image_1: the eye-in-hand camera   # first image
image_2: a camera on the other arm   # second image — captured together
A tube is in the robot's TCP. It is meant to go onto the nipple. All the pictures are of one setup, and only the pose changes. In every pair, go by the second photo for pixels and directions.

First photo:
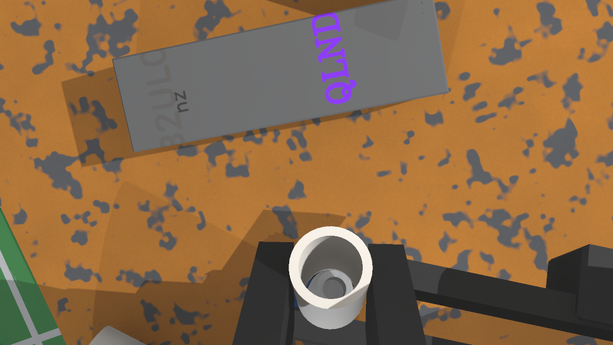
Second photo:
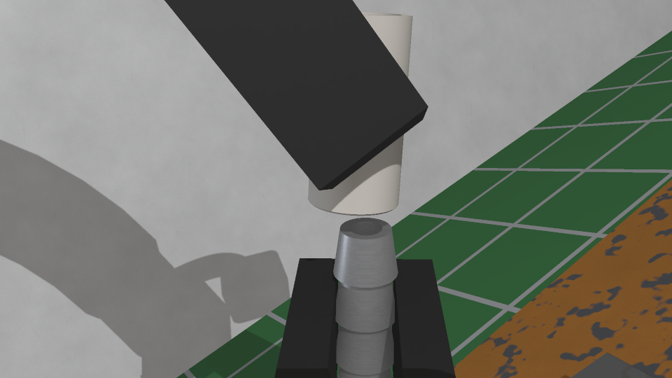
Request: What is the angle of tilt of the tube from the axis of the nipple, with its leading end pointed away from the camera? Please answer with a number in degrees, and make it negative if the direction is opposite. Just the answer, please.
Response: -6
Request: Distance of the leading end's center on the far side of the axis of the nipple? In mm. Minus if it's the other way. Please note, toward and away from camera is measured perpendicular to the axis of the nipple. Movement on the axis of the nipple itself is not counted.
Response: 1
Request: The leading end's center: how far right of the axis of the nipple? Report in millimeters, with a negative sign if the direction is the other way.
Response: -2
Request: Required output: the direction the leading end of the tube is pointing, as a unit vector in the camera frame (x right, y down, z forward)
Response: [-0.05, 0.96, 0.28]

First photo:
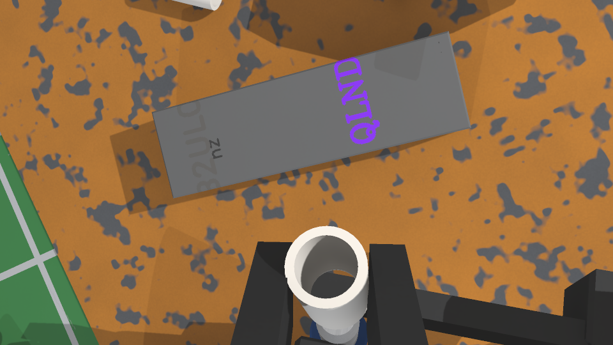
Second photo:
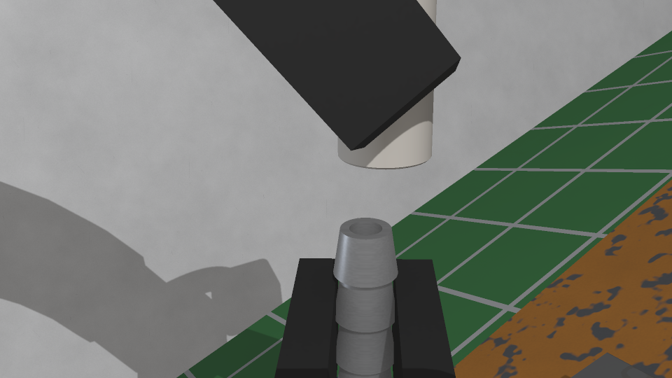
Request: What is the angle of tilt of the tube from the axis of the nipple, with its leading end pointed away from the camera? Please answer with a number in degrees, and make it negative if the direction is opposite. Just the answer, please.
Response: -3
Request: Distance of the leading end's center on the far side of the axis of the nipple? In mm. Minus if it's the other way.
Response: 1
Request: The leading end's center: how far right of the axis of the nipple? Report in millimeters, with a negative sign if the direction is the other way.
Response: 3
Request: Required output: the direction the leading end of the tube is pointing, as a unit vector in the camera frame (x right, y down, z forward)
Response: [0.01, 0.94, 0.33]

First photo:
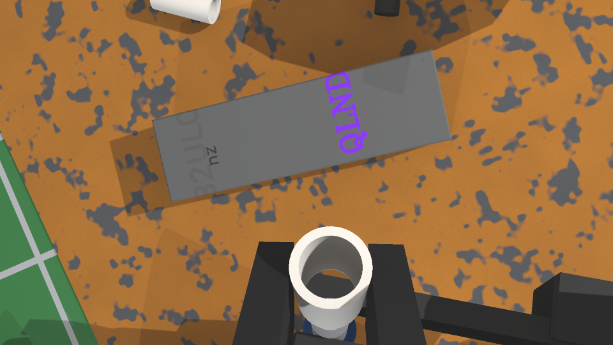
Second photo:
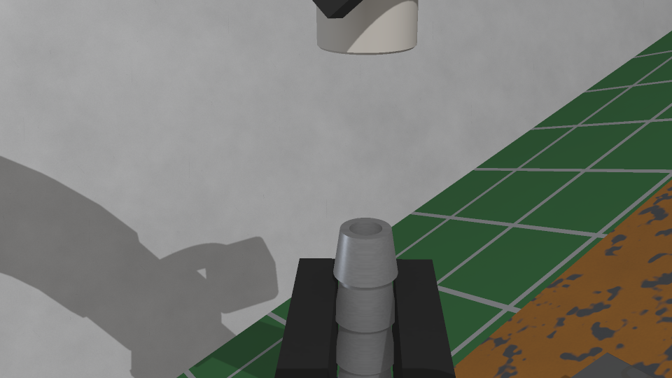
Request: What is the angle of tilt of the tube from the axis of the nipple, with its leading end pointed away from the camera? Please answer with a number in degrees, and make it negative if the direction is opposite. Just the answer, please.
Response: 0
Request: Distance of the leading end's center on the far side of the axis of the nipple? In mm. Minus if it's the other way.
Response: 0
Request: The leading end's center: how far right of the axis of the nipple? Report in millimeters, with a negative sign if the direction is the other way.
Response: 0
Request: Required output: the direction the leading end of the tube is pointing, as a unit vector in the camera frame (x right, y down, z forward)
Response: [0.01, 0.93, 0.37]

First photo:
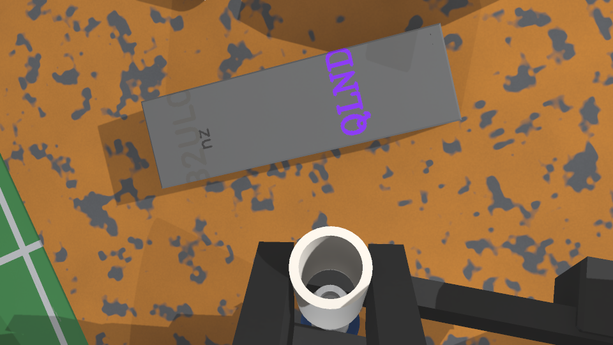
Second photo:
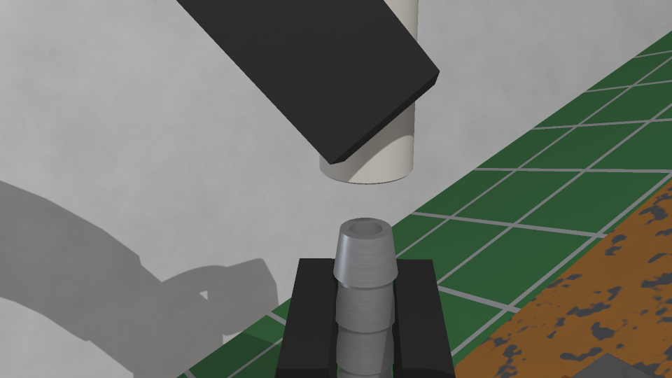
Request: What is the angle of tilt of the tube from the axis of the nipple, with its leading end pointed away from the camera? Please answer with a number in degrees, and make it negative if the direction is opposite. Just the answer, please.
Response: 0
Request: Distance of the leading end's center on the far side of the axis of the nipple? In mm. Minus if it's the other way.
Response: 0
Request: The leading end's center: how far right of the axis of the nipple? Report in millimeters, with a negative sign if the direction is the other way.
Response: 0
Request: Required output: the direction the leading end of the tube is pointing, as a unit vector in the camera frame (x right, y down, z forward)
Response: [0.01, 0.93, 0.37]

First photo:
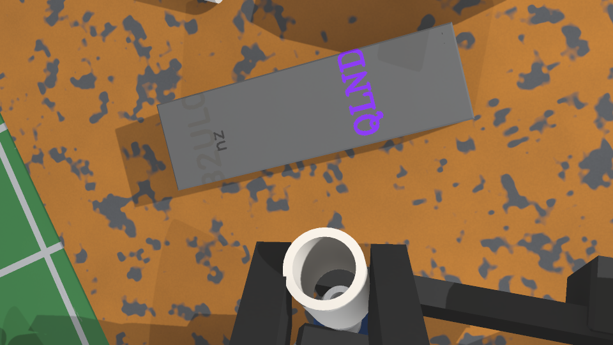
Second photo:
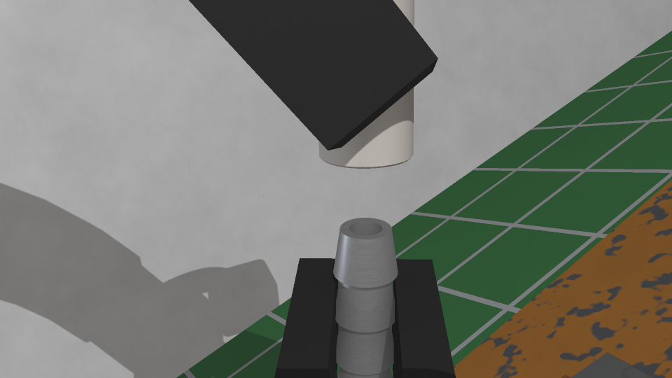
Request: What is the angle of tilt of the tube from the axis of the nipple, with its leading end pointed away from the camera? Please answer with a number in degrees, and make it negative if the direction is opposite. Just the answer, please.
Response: -4
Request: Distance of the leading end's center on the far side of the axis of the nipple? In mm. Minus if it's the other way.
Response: 0
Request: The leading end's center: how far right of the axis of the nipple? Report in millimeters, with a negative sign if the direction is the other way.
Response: 0
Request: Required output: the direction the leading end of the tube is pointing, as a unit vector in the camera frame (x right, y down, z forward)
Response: [0.03, 0.95, 0.31]
